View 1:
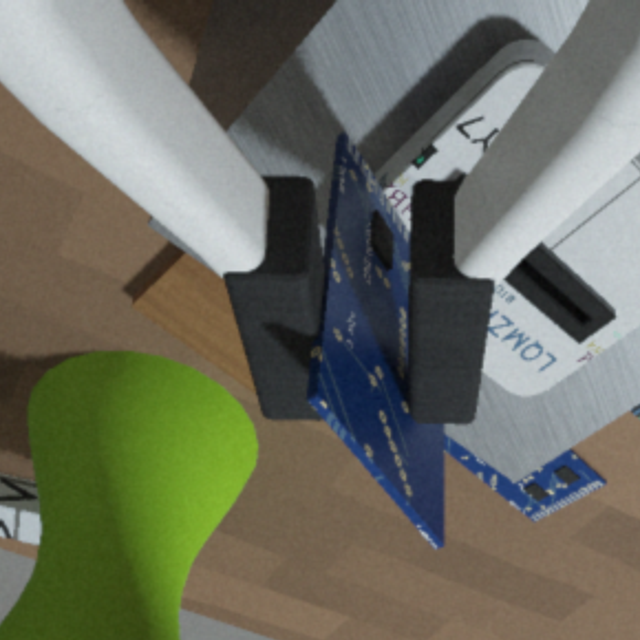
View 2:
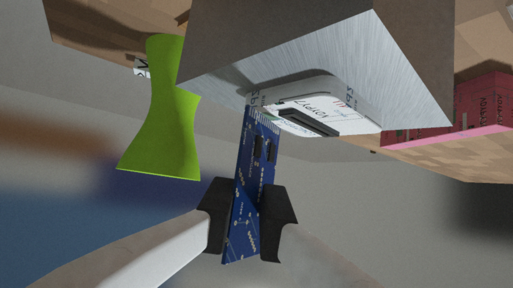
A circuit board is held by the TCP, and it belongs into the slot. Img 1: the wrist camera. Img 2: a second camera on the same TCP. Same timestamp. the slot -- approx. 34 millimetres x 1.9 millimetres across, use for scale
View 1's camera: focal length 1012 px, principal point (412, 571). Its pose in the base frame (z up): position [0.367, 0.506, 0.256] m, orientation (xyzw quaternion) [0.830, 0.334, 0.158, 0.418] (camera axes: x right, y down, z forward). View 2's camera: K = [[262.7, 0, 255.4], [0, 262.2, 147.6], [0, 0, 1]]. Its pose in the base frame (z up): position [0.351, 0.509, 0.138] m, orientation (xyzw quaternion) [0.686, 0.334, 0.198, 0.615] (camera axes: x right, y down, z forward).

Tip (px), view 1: (394, 215)
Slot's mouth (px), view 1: (526, 269)
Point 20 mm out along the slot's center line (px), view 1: (532, 343)
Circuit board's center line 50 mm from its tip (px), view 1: (383, 425)
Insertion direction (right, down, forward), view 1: [0.02, -0.80, 0.60]
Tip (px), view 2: (265, 117)
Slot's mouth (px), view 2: (311, 127)
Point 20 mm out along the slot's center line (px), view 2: (306, 166)
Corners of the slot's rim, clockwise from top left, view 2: (288, 117), (292, 116), (330, 135), (326, 135)
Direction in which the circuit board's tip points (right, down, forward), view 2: [0.14, -0.98, 0.16]
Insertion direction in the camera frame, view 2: [0.14, -0.98, 0.16]
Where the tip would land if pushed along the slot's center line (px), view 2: (265, 113)
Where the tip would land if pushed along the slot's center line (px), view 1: (394, 208)
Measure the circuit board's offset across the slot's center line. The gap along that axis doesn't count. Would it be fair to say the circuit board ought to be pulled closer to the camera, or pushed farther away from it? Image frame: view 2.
pushed
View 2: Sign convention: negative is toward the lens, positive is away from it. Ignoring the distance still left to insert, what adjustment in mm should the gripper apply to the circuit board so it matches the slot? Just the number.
15.0
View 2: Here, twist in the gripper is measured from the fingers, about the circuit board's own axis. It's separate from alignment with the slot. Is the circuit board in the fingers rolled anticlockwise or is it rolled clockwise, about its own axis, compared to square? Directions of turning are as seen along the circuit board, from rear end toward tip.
Anticlockwise
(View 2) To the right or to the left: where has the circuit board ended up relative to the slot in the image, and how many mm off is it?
To the left, 21.9 mm
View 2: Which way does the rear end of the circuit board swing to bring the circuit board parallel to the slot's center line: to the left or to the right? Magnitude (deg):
0°
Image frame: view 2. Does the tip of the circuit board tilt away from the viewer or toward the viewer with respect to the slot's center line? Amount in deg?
0°
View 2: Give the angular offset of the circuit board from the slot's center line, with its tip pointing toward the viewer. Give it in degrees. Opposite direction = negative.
0
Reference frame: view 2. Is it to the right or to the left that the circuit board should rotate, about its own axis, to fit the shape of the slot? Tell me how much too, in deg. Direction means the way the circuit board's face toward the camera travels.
Left, 18°
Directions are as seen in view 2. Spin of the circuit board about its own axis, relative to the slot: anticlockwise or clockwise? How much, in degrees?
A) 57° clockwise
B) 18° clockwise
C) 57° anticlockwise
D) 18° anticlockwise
B
